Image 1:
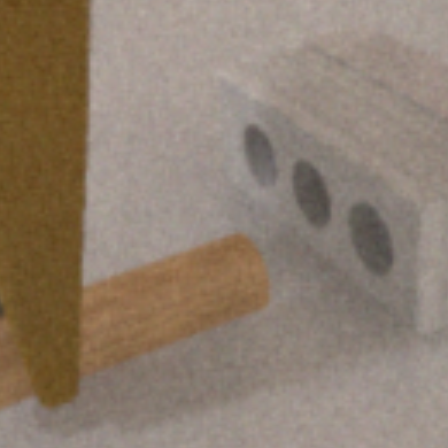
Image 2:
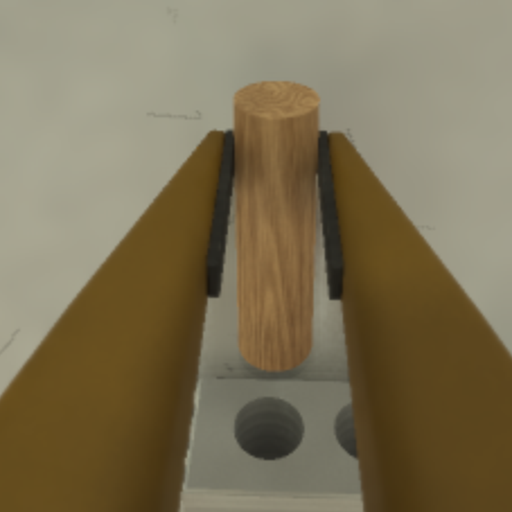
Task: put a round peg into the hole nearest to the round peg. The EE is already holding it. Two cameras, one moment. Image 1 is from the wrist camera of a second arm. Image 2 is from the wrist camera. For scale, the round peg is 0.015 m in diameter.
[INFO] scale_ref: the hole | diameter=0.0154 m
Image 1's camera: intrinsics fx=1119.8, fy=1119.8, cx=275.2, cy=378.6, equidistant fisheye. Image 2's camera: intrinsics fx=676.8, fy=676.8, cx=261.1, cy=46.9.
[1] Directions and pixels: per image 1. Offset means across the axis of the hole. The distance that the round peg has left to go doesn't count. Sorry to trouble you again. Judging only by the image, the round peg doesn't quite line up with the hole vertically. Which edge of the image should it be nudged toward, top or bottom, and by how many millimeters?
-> Bottom, 1.9 mm
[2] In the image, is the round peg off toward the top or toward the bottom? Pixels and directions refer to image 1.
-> Top
